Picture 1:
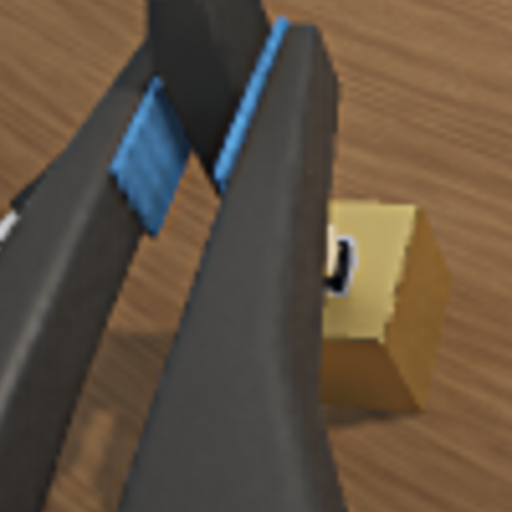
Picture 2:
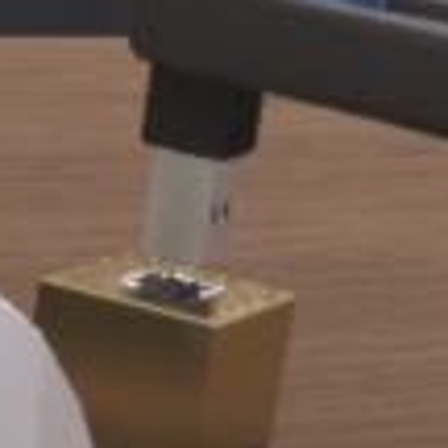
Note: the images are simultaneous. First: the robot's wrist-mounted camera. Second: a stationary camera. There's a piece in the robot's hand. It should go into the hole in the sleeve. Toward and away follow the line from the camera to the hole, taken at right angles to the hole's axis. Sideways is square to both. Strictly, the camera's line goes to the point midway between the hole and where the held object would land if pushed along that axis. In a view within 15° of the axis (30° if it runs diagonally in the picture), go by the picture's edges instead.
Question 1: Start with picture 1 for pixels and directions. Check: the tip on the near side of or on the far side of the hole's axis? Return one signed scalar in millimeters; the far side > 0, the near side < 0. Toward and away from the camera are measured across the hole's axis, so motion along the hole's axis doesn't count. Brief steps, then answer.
Picture 1: tip at (307, 251), hole at (319, 264)
Picture 2: tip at (181, 256), hole at (170, 285)
Let g be the gap along the axis, d the offset away from picture 1's camera, and s the offset to the right in picture 1
s ≈ -0.6 mm
In picture 1 it looks 1.9 mm out along the axis: 0.67 g + 0.74 d = 1.9
In picture 2 it looks 3.3 mm out along the axis: 0.97 g - 0.06 d + 0.22 s = 3.3
Solving: g = 3.5 mm, d = -0.6 mm
So: -0.6
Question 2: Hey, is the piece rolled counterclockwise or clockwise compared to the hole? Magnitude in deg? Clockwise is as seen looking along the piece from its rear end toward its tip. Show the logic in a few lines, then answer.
Across its tip, its midline runs from (277, 250) to (338, 252)
Matched to the hole, that would run from (277, 249) to (338, 254)
So it's rolled about 3° counterclockwise
So: counterclockwise, 3°
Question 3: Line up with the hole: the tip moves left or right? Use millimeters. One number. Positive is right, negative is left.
0.6
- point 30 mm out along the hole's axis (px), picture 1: (232, 87)
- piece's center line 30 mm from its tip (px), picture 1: (220, 64)
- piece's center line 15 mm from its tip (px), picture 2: (201, 119)
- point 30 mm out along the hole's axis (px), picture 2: (214, 12)
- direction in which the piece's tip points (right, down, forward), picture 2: [-0.16, 0.95, 0.27]
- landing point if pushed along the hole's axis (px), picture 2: (176, 287)
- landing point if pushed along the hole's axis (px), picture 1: (317, 269)
